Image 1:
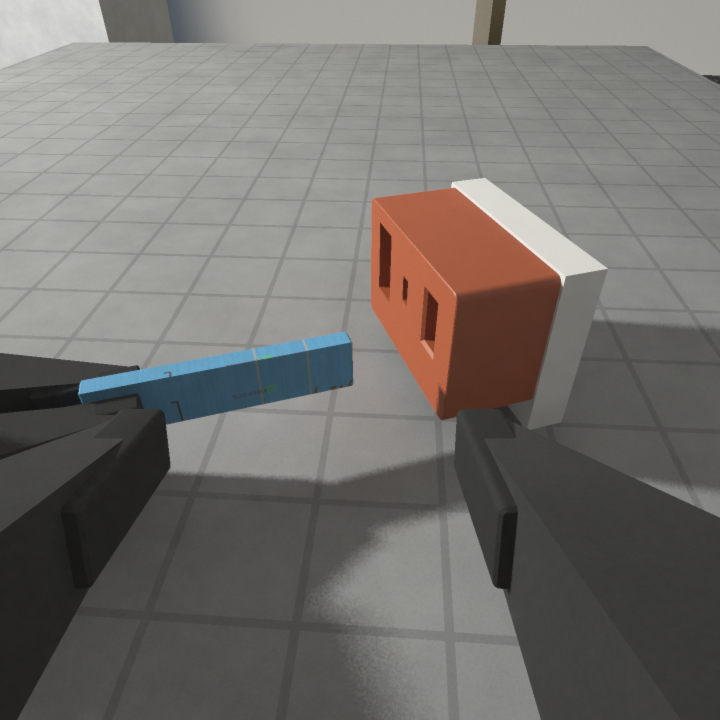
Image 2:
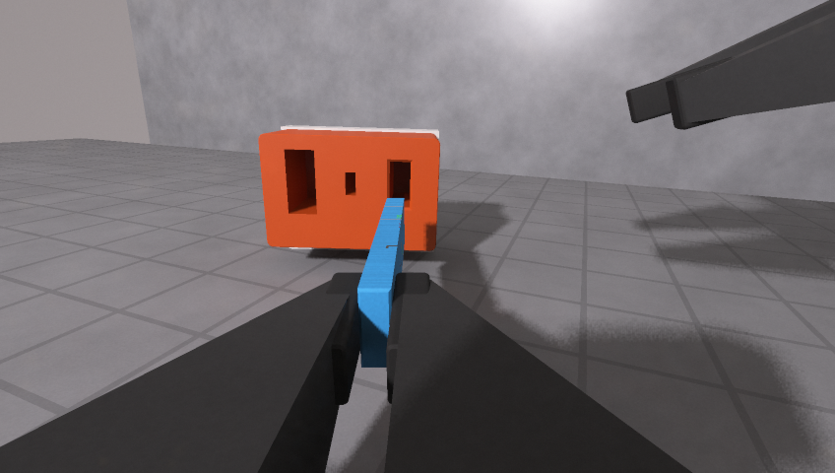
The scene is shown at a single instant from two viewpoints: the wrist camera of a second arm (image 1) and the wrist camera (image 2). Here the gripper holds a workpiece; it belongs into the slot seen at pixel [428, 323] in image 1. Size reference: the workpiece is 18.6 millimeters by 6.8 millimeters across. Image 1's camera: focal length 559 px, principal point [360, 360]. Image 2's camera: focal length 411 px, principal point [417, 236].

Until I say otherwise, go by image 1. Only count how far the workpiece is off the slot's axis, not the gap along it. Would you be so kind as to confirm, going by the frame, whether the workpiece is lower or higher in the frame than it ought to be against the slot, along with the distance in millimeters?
Lower, 7 mm
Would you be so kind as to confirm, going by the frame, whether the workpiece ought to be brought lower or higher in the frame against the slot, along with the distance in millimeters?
Higher, 7 mm
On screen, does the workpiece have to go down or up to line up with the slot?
Up
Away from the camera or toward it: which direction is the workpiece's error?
Away from the camera.
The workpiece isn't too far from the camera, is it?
Yes, it is.
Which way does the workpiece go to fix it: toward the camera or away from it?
Toward the camera, 6 mm.
